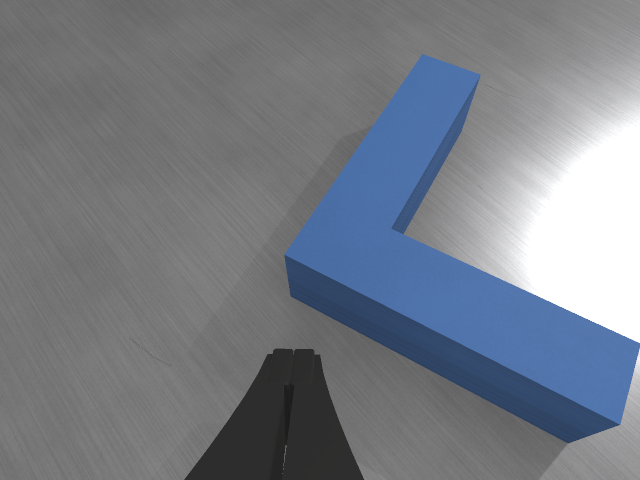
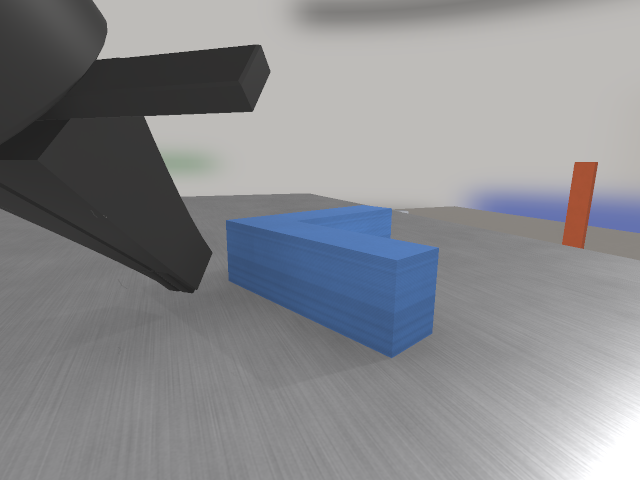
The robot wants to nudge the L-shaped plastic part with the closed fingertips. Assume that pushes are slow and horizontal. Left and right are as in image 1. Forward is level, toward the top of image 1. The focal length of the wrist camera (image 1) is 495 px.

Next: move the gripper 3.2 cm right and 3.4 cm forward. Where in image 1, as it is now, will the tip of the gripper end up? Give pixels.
[389, 279]

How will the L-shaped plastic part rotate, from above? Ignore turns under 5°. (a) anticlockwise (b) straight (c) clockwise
b
